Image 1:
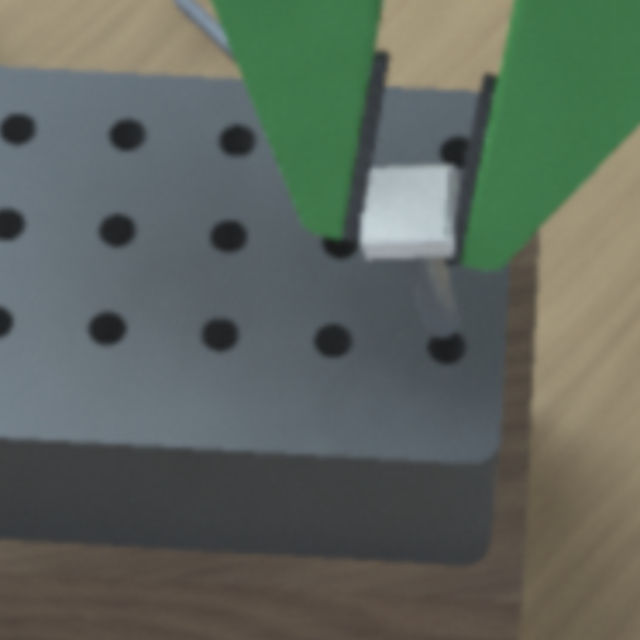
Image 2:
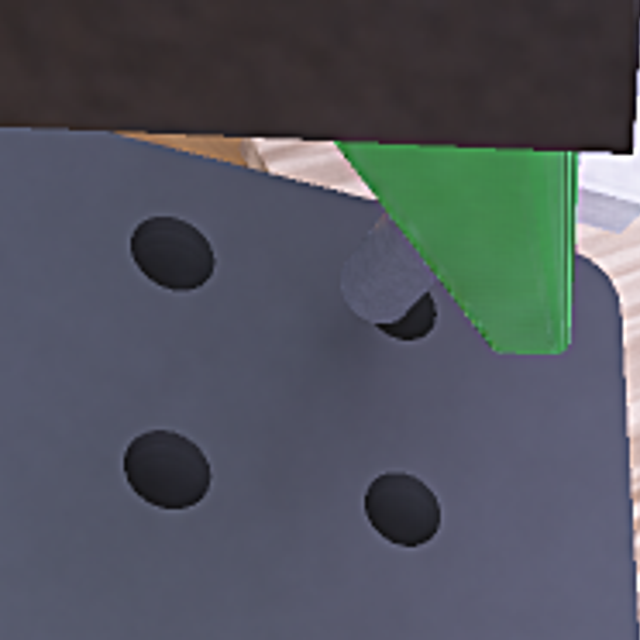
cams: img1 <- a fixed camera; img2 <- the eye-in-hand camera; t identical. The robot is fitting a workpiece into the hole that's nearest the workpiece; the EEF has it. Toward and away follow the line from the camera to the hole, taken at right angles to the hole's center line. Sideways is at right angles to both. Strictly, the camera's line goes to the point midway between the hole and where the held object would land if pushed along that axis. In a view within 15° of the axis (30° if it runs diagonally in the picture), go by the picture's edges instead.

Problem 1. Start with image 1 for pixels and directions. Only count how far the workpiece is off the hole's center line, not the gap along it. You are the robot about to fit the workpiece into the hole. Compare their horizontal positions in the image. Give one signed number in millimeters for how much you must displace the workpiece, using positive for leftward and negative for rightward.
-0.7 mm
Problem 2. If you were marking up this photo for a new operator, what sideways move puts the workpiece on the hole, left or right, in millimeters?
Right, 0.7 mm
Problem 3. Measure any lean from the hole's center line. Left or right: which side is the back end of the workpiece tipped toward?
Left
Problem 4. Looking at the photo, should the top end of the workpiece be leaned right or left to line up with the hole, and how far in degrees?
Right, 10.3°
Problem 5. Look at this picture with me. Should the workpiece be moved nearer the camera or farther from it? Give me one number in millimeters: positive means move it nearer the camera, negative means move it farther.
+2.4 mm
